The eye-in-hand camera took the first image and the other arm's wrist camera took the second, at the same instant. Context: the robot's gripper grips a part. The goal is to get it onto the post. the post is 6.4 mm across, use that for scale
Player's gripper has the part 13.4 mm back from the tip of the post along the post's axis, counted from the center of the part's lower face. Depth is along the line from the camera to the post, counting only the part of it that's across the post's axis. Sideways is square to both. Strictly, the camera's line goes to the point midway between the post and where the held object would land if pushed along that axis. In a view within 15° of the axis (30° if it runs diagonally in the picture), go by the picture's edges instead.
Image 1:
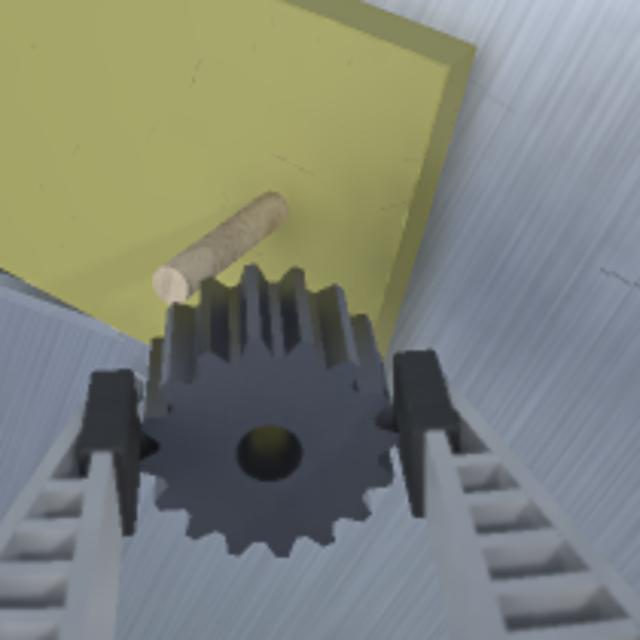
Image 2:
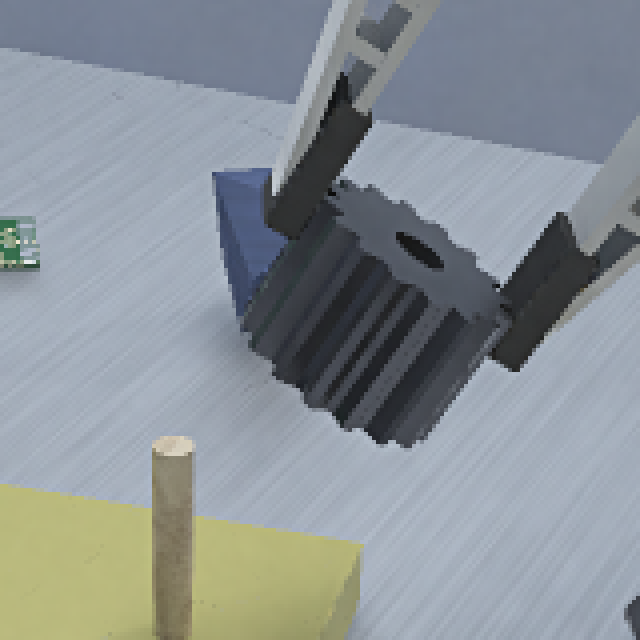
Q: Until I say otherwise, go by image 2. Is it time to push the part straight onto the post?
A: No. Tilt the part's tail end 30 degrees to the left, pivoting on its leading end. Shift the part 23.4 mm to the left and 2.1 mm further from the camera. Then slide it straight on.
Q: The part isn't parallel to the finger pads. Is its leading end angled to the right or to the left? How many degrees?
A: 0 degrees
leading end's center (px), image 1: (264, 370)
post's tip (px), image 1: (170, 285)
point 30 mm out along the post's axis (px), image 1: (53, 373)
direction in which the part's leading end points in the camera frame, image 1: [-0.01, -0.34, 0.94]
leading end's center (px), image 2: (334, 374)
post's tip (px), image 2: (173, 445)
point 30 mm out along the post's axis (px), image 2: (174, 253)
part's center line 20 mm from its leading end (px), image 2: (414, 260)
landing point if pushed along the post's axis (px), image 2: (329, 457)
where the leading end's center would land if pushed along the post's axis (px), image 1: (308, 329)
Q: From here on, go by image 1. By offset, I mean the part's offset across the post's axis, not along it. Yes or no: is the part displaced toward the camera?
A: Yes
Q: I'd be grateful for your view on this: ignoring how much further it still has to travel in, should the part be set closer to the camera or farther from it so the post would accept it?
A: farther
